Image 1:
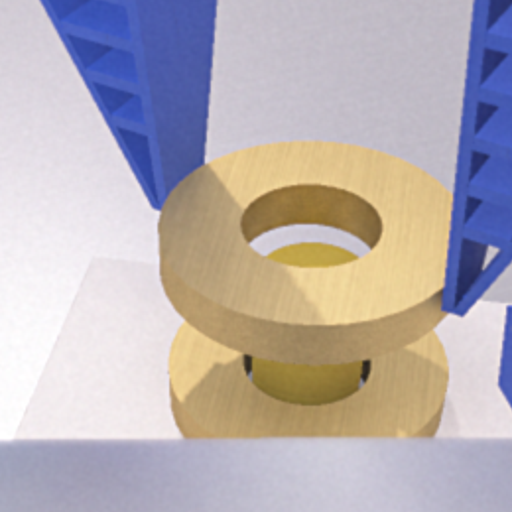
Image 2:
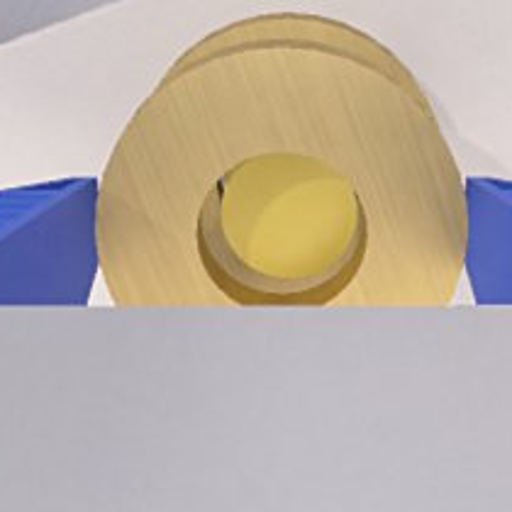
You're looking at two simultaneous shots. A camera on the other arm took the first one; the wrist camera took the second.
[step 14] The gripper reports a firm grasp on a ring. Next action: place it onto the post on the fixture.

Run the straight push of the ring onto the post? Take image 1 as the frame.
Yes. It's lined up and straight, so slide it straight on.
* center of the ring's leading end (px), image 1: [308, 265]
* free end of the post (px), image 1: [313, 277]
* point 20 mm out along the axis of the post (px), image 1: [321, 162]
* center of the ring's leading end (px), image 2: [282, 217]
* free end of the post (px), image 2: [289, 214]
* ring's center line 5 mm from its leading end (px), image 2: [282, 229]
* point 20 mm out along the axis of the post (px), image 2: [290, 266]
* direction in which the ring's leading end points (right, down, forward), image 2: [-0.01, -0.35, 0.94]
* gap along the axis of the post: 1.8 mm
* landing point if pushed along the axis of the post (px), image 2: [282, 213]
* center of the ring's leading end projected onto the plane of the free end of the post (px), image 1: [307, 274]

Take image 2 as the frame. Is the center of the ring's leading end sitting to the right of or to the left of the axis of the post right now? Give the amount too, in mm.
left, 0.9 mm

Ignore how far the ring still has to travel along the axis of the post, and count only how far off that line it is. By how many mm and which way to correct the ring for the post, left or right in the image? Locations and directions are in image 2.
0.9 mm right
